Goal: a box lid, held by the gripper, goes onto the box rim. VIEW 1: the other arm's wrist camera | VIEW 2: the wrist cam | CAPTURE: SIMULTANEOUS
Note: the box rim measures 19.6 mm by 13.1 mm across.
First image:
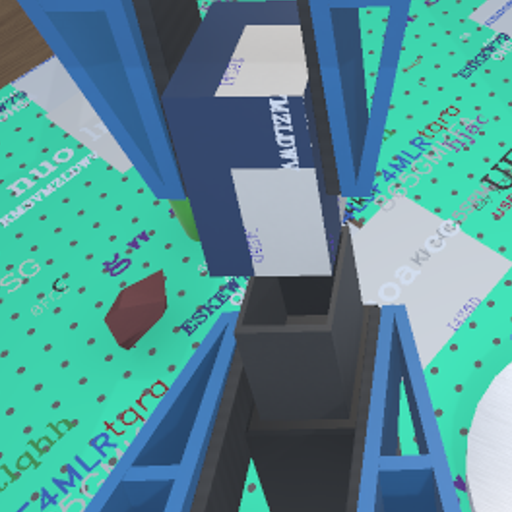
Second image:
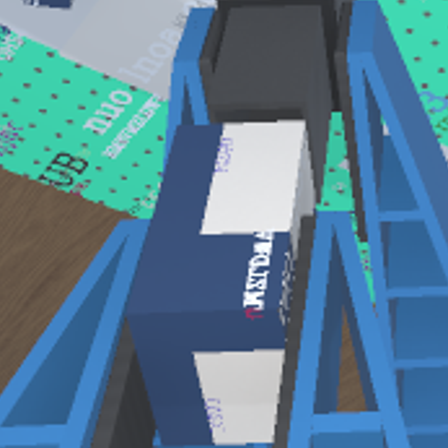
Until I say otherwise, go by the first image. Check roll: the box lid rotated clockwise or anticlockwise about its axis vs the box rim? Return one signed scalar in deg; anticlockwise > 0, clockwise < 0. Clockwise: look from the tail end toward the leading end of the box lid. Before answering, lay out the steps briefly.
Across its leading end, its midline runs from (230, 219) to (343, 217)
Matched to the box rim, that would run from (230, 219) to (343, 217)
So it's rolled about 0°
So: 0
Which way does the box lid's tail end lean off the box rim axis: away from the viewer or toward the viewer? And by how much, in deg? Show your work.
If it were straight, the box lid would be seen about 47° from end-on
It's seen about 49° from end-on
Its tail end leans 49 - 47 = 2° away from the viewer, so its leading end points toward the viewer
So: 2° away
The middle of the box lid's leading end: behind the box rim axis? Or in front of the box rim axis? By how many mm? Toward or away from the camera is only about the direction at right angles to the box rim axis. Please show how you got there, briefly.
The first image: leading end at (287, 218), box rim at (294, 276)
The second image: leading end at (252, 187), box rim at (265, 156)
Let g be the gap along the axis, d the offset away from the first image's camera, and s the offset to the right in the first image
s ≈ 0.8 mm
In the first image it looks 8.0 mm out along the axis: 0.69 g + 0.73 d = 8.0
In the second image it looks 4.1 mm out along the axis: 0.72 g - 0.58 d - 0.38 s = 4.1
Solving: g = 8.5 mm, d = 2.9 mm
So: 2.9 mm behind
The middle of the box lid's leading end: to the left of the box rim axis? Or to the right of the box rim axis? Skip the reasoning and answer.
Right
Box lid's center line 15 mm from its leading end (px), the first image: (270, 133)
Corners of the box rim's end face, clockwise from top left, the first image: (263, 227), (349, 225), (331, 331), (233, 333)
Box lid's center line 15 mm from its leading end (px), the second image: (236, 280)
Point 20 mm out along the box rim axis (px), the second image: (244, 276)
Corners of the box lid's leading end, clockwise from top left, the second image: (177, 124), (305, 119), (321, 245), (203, 250)
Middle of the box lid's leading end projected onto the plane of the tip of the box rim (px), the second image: (261, 140)
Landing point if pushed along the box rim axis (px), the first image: (296, 260)
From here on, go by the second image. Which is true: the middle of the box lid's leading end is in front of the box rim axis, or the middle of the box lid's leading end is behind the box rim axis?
In front
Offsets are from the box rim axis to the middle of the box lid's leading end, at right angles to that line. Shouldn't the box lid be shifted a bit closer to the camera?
No
